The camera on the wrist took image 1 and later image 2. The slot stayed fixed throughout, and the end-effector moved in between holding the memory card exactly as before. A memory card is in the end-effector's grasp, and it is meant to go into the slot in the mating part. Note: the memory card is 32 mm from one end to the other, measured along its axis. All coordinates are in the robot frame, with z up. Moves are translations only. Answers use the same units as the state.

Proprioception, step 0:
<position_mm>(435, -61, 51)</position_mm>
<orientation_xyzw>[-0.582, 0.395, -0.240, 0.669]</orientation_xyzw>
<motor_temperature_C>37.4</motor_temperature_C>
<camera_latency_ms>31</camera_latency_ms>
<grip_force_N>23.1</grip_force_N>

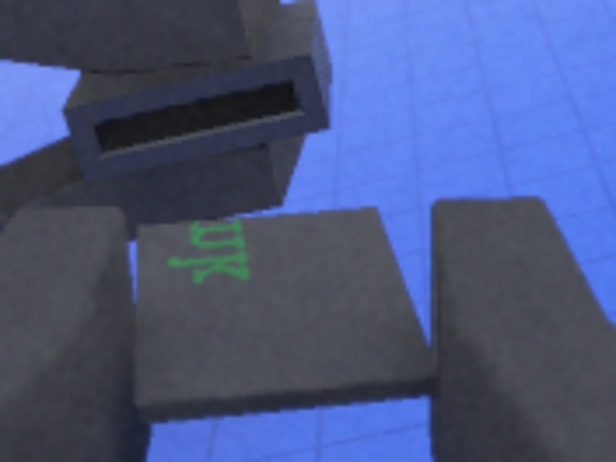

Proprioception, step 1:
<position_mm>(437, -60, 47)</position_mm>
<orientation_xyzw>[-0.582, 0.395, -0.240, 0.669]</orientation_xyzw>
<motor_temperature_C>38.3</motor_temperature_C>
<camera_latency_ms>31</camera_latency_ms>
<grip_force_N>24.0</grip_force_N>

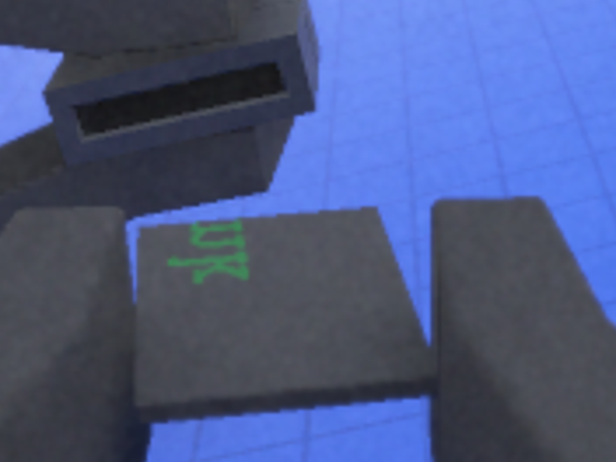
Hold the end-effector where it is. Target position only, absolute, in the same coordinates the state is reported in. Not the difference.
(437, -60, 47)
